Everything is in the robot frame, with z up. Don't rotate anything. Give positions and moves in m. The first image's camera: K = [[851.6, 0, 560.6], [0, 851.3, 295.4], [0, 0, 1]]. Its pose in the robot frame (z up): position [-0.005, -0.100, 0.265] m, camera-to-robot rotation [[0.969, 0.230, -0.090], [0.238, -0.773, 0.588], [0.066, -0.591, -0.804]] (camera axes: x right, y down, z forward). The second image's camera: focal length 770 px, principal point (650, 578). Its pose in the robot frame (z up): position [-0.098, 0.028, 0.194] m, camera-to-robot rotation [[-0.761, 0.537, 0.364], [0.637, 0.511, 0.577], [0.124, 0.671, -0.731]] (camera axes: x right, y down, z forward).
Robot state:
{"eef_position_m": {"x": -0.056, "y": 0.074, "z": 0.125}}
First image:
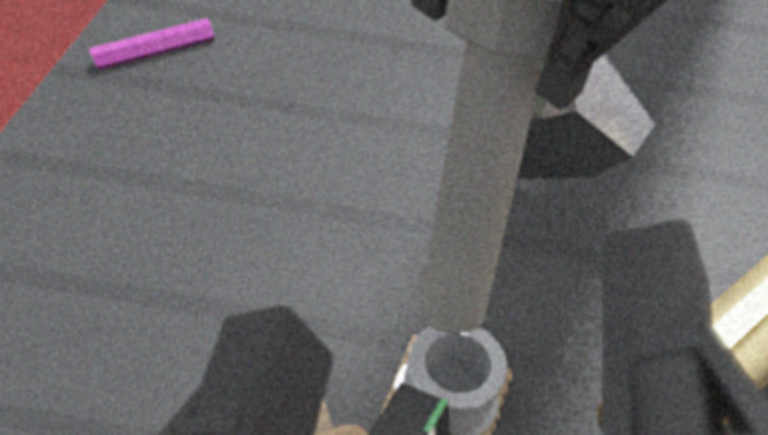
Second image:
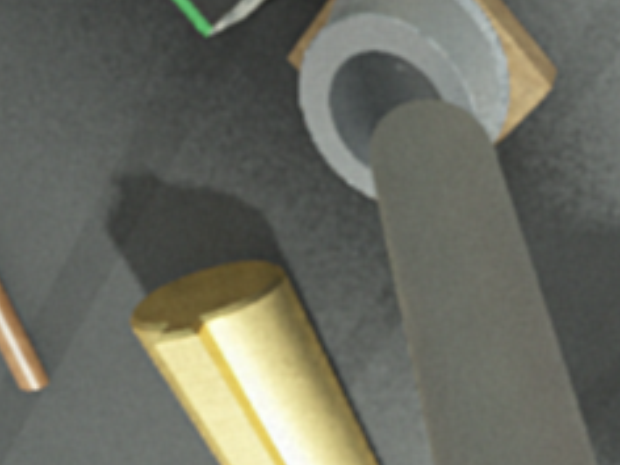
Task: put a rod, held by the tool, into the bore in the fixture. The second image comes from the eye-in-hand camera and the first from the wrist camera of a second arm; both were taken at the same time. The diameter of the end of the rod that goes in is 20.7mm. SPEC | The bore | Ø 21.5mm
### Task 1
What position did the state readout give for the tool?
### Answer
{"x": -0.056, "y": 0.074, "z": 0.125}
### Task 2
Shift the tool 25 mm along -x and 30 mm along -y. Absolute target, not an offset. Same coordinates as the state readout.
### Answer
{"x": -0.081, "y": 0.044, "z": 0.125}
